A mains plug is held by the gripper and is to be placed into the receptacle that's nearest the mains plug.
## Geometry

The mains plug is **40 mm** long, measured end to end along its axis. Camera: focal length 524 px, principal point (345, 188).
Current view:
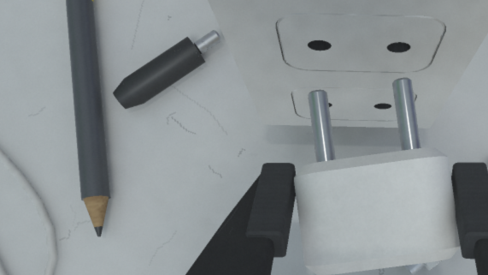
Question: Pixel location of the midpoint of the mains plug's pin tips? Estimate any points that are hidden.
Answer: (359, 85)
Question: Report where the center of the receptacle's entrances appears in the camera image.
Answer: (359, 46)
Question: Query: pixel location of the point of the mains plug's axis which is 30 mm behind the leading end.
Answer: (377, 219)
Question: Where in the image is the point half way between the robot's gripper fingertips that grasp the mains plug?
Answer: (373, 174)
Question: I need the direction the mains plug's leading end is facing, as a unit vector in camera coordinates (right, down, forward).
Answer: [-0.13, -0.99, 0.06]
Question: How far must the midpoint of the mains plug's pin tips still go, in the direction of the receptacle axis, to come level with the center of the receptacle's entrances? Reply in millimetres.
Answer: 12 mm
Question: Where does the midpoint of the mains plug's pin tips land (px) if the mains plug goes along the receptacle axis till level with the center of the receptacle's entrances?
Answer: (359, 34)
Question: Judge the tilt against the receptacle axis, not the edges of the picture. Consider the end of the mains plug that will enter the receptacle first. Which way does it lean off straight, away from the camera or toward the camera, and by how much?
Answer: Toward the camera, 7°
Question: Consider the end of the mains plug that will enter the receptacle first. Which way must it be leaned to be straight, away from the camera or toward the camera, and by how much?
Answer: Away from the camera, 7°
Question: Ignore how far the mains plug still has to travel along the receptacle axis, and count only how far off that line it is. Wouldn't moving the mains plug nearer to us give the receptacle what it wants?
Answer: No
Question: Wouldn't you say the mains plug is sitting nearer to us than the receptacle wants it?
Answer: Yes
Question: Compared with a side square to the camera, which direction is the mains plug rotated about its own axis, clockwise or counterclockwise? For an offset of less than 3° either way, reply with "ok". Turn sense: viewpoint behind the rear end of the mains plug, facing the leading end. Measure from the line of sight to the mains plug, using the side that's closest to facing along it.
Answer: ok
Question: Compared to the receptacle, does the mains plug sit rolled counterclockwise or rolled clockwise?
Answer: Counterclockwise
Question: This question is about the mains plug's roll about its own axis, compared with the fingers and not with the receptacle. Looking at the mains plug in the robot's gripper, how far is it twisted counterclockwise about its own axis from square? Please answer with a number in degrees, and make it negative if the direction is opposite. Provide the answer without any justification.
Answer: 0
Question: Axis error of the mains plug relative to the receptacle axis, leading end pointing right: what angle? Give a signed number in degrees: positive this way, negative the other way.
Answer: -8
